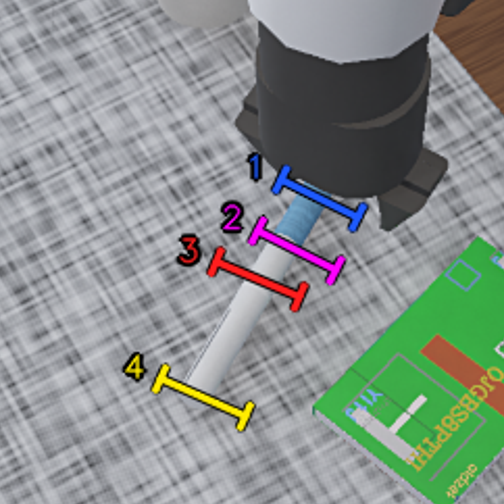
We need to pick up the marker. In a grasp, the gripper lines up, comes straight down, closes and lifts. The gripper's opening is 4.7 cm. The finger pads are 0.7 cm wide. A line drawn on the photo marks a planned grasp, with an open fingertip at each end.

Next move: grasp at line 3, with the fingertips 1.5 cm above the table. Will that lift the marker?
No.
